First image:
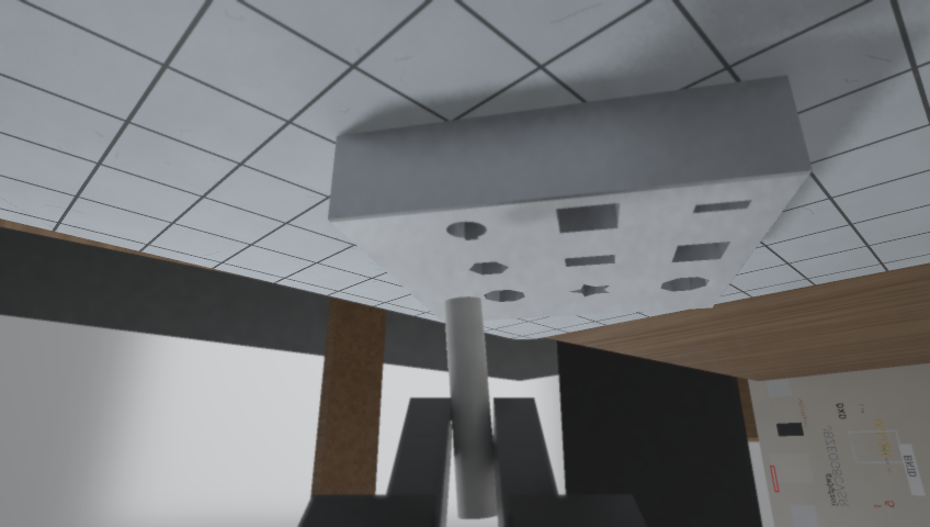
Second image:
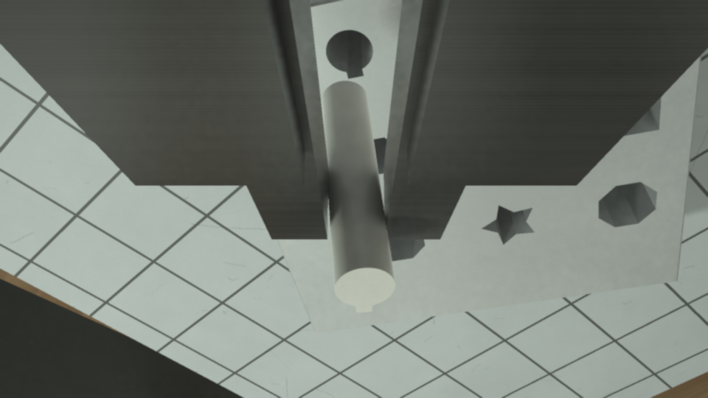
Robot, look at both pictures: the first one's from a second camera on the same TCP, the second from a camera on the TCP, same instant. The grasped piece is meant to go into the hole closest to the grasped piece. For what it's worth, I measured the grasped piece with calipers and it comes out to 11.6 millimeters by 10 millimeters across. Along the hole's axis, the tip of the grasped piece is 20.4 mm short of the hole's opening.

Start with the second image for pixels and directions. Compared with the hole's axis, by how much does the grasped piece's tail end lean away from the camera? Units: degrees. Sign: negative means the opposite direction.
3.7

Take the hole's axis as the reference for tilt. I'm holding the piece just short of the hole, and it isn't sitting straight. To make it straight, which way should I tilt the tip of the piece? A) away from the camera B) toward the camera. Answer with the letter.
A

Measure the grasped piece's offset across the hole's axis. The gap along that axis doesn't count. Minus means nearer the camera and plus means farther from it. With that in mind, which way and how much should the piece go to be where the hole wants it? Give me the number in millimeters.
-0.9 mm

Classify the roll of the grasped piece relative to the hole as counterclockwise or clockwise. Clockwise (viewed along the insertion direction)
clockwise

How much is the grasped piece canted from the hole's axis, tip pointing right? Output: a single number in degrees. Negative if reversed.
-4.4
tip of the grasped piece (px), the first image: (462, 301)
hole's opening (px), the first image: (466, 230)
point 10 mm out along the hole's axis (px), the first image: (466, 263)
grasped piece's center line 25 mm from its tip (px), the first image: (469, 397)
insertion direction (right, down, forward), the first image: [0.00, -0.93, 0.35]
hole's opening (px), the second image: (349, 51)
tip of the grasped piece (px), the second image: (344, 99)
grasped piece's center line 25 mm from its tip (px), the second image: (352, 175)
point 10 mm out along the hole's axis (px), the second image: (349, 72)
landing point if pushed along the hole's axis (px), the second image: (345, 54)
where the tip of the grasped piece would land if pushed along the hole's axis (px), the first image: (463, 231)
